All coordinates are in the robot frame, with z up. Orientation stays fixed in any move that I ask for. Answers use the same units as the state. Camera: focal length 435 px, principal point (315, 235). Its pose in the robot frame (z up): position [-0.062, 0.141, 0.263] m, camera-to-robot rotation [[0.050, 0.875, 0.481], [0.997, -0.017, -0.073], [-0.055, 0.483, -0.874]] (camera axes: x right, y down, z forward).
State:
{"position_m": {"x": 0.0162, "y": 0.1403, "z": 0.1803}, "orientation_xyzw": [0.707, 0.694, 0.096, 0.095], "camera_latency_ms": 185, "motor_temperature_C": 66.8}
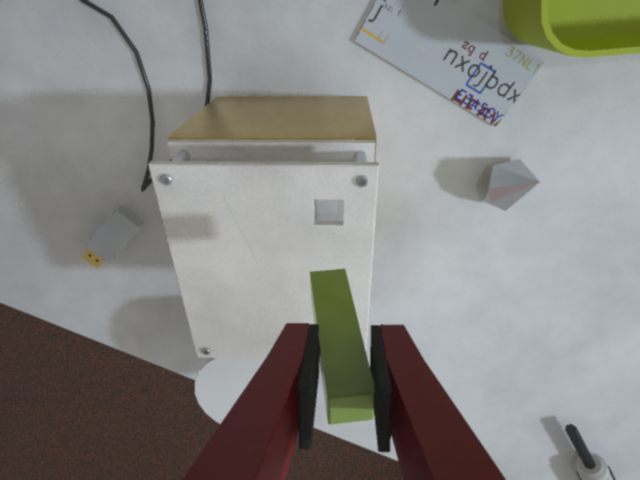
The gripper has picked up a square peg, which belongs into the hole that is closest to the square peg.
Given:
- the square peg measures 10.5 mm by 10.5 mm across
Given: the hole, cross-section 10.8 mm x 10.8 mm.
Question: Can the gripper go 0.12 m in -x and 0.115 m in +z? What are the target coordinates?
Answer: {"x": -0.1038, "y": 0.1403, "z": 0.2953}
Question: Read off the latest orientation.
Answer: [0.707, 0.694, 0.096, 0.095]
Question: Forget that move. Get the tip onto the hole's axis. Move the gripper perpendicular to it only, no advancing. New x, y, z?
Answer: {"x": 0.0124, "y": 0.1398, "z": 0.1806}
